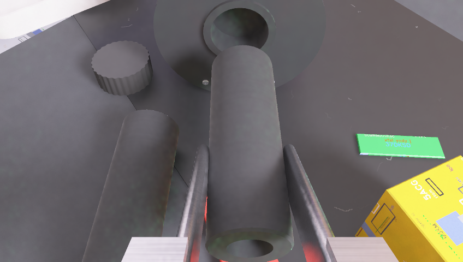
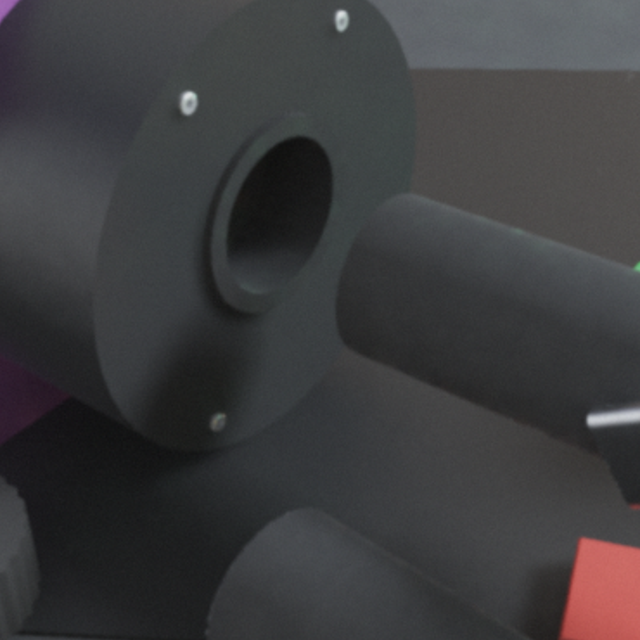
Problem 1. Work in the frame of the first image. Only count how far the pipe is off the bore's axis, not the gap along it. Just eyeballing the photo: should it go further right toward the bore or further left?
It should go further left.

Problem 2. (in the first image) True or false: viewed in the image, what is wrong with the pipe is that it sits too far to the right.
True

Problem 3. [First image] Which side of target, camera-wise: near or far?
Far.

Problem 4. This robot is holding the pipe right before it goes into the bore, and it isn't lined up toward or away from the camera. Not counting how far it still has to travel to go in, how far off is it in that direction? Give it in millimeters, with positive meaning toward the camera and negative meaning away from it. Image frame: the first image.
-5.2 mm
